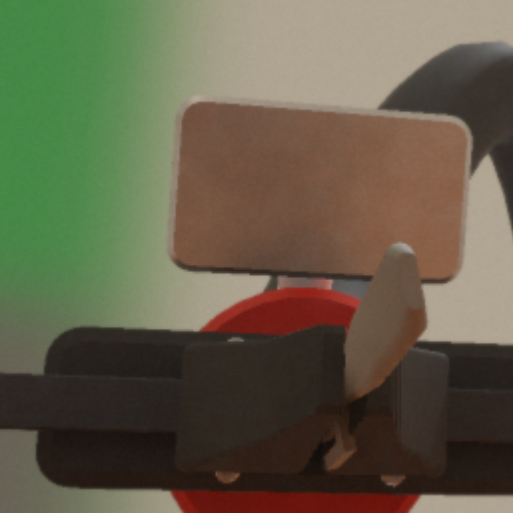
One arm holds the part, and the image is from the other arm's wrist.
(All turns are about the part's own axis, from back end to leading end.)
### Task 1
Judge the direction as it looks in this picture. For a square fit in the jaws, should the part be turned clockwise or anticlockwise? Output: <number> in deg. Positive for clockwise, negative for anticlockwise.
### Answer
13
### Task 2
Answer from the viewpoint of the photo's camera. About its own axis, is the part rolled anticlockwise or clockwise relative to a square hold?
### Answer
Anticlockwise
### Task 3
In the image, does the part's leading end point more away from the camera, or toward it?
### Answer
Toward
